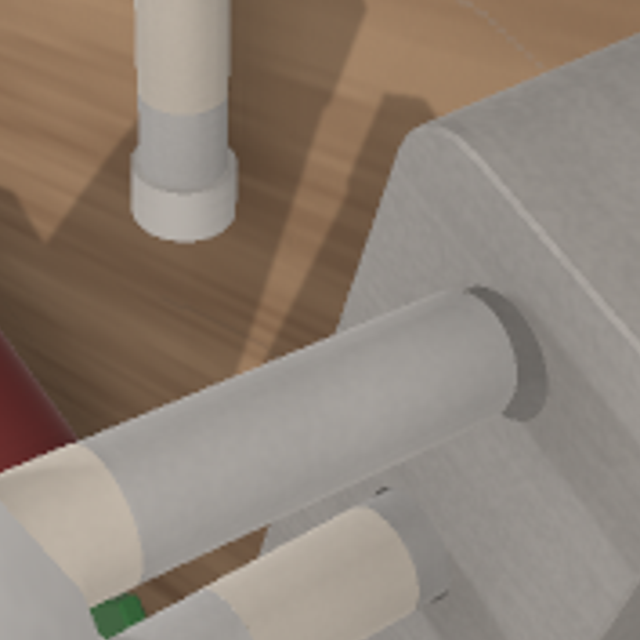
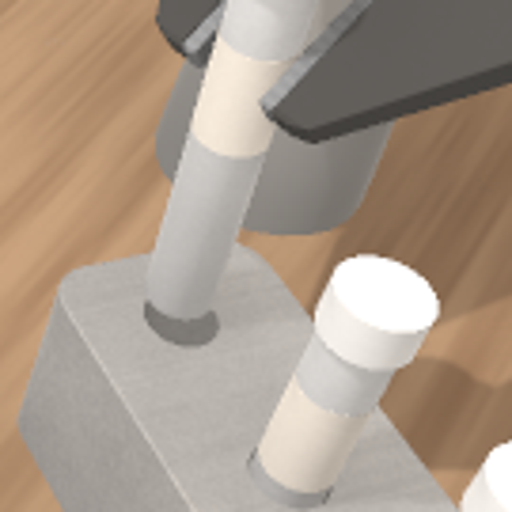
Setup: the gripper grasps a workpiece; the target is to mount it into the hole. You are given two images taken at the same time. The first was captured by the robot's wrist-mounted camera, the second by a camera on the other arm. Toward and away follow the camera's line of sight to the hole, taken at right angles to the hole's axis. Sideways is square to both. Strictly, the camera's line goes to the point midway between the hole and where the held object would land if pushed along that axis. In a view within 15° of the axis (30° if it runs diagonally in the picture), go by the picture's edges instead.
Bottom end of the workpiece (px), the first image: (476, 350)
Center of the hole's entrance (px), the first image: (498, 354)
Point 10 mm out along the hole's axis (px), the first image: (391, 408)
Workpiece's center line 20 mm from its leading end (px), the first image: (243, 453)
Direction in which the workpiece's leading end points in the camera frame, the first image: [0.78, -0.37, 0.51]
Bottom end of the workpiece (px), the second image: (178, 296)
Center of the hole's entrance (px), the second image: (181, 318)
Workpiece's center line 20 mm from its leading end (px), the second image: (211, 193)
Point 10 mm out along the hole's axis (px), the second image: (200, 270)
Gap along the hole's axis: 2.6 mm
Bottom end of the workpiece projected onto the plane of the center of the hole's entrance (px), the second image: (173, 308)
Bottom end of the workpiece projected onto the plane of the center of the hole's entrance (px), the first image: (504, 337)

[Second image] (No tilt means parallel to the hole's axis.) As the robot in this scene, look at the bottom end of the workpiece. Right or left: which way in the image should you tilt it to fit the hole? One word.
left

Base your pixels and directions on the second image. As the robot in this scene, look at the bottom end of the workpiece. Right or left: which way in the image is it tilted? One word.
right

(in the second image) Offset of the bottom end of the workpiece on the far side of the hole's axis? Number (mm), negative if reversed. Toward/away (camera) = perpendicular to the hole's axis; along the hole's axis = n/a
1.2

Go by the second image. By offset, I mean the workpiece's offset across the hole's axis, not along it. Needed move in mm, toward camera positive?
1.2 mm

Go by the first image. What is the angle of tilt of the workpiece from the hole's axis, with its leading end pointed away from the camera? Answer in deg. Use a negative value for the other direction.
1

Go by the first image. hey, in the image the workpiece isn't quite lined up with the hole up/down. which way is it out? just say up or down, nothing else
up

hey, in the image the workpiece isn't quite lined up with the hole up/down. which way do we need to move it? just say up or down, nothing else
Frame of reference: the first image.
down
